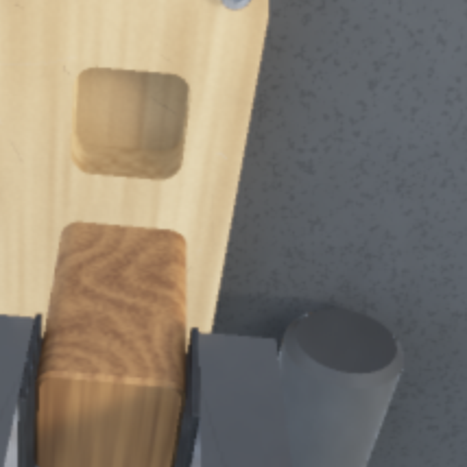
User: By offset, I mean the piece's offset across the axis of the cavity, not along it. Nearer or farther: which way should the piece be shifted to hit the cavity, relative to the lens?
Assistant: Nearer

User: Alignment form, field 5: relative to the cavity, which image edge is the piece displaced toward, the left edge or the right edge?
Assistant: Right edge

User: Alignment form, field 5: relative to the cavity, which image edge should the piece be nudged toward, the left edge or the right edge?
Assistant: Left edge

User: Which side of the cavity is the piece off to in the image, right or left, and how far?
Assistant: Right, 0.8 mm
